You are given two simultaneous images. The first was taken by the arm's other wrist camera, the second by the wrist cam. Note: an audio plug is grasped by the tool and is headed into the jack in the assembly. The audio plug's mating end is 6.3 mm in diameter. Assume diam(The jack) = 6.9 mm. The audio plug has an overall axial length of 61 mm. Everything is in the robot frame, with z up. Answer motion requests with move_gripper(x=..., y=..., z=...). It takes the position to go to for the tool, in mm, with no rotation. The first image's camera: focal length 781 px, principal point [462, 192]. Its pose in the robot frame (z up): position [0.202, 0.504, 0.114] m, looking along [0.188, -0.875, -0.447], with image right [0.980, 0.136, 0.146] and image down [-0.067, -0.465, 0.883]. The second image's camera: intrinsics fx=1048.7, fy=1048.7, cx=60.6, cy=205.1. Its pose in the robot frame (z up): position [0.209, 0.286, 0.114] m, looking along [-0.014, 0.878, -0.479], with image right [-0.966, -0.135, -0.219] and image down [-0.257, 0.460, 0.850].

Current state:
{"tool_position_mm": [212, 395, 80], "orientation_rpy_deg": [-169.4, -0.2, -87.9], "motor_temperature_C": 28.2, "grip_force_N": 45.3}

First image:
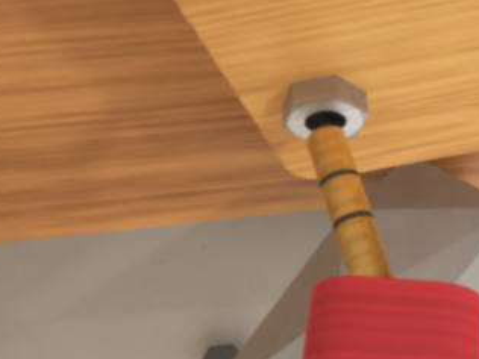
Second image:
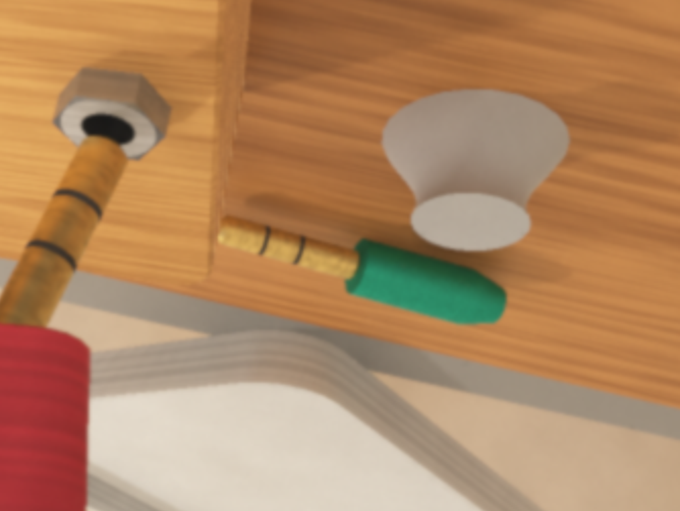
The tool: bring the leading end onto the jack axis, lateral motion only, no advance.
move_gripper(x=212, y=395, z=80)
